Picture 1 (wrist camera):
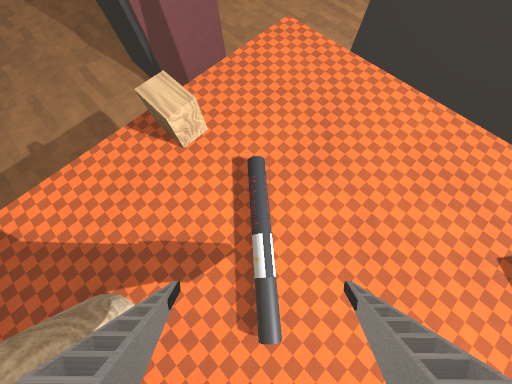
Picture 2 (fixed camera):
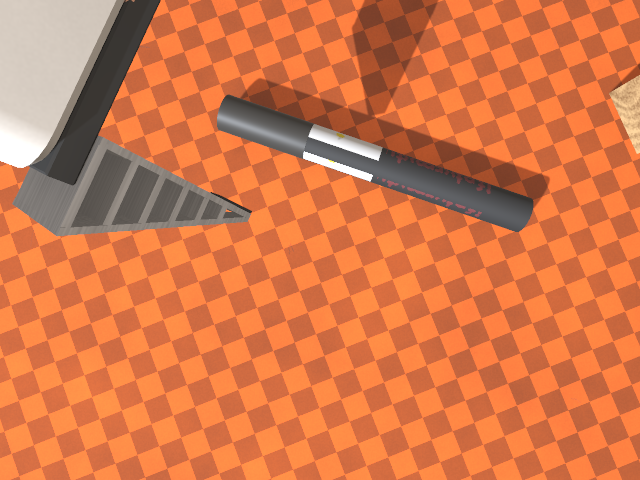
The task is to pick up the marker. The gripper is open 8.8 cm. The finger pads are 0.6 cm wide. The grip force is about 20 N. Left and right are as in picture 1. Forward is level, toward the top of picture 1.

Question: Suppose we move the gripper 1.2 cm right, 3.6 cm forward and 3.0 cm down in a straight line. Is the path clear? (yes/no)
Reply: yes
